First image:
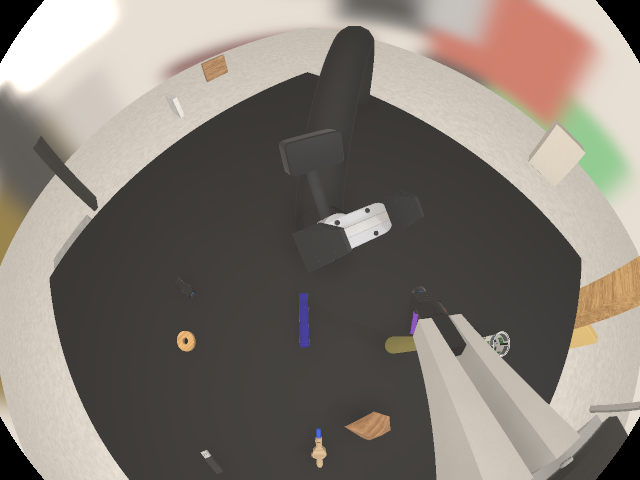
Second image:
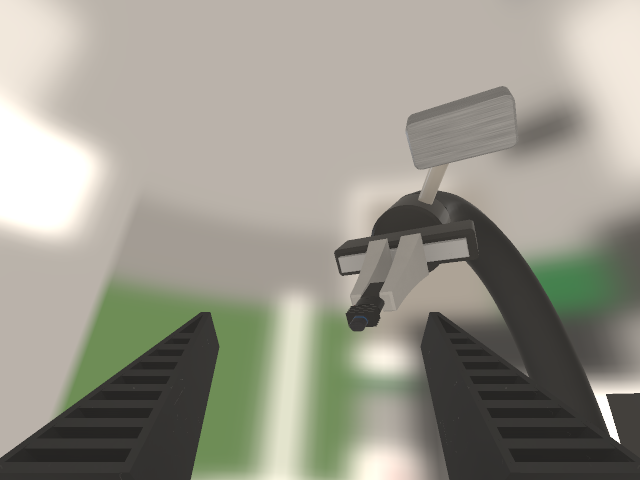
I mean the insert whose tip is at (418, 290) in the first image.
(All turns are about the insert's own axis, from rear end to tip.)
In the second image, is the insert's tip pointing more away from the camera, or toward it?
Toward
